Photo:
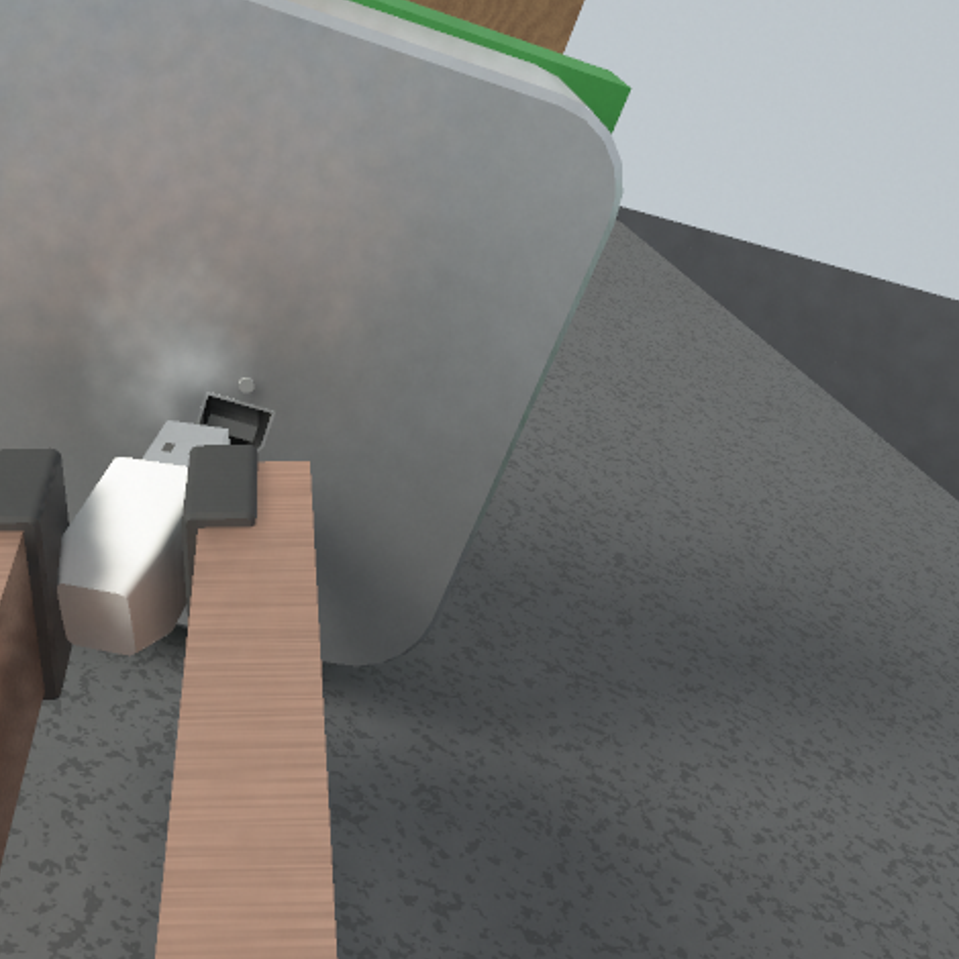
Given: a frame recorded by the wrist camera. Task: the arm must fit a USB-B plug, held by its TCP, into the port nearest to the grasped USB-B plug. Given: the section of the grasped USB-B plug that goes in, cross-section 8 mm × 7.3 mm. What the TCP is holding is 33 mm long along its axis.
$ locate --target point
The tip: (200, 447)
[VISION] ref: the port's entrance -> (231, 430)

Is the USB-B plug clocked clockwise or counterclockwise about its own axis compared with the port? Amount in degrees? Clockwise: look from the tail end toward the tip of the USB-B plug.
counterclockwise, 19°

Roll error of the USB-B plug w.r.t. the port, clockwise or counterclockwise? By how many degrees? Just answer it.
counterclockwise, 19°

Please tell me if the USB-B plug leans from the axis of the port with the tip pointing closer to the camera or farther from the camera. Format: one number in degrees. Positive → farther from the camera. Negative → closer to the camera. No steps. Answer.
-13

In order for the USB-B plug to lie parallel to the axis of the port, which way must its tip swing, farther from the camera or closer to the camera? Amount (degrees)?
farther, 13°

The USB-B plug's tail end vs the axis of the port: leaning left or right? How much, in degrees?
left, 17°

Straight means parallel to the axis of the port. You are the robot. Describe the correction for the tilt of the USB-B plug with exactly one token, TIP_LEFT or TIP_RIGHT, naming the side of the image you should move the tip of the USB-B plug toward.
TIP_LEFT

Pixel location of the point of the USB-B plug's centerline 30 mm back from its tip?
(106, 603)

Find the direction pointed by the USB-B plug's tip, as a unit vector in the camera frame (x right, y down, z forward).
[0.30, -0.62, 0.72]

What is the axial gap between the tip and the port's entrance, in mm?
6 mm

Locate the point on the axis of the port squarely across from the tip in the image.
(230, 450)

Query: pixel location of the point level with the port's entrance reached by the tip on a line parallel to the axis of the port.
(202, 427)
